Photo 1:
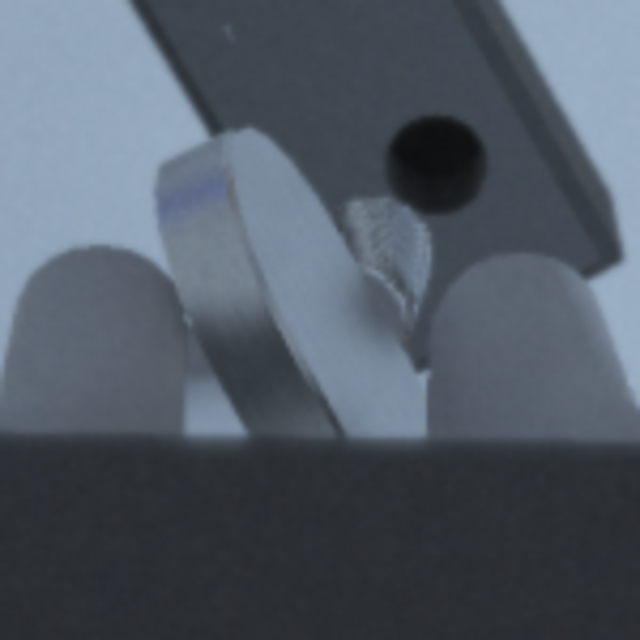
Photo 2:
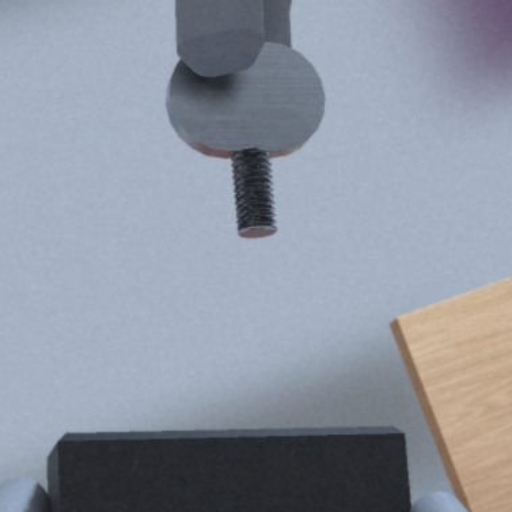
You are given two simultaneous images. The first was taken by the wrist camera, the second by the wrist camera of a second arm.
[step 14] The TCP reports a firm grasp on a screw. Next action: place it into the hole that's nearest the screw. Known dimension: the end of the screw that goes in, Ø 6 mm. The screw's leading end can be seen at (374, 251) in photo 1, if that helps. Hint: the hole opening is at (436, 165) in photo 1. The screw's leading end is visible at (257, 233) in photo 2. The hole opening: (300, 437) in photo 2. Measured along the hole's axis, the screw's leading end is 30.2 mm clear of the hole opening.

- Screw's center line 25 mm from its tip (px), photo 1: (312, 419)
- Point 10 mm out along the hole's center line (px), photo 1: (436, 211)
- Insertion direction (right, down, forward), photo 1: [0.00, -0.23, 0.97]
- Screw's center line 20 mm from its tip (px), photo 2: (245, 101)
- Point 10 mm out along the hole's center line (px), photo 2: (295, 369)
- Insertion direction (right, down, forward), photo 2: [0.06, 0.99, -0.16]
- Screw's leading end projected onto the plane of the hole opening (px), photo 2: (270, 437)
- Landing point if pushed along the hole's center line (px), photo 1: (382, 104)

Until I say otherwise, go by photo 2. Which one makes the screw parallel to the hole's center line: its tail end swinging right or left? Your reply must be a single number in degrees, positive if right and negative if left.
+1

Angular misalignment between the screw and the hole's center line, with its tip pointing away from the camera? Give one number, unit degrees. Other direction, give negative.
+5

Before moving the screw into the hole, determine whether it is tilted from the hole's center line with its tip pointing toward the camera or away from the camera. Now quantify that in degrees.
Away, 5 degrees

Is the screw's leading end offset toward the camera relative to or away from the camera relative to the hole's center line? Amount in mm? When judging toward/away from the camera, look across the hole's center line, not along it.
Toward, 2 mm

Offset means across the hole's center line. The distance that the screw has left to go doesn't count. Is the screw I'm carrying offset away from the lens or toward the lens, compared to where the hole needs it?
It's offset toward the lens.

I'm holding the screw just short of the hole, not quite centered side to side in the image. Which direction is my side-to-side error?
Leftward.

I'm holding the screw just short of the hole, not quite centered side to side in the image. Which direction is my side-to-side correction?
Rightward.
